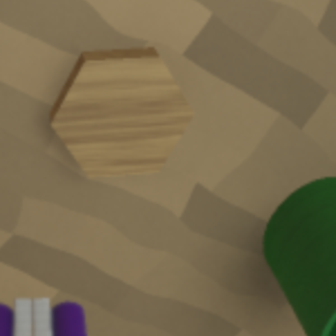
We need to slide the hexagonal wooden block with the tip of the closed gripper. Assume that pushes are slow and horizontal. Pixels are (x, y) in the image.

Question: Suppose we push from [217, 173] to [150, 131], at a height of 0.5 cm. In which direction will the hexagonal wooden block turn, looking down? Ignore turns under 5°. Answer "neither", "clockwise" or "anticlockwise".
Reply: neither
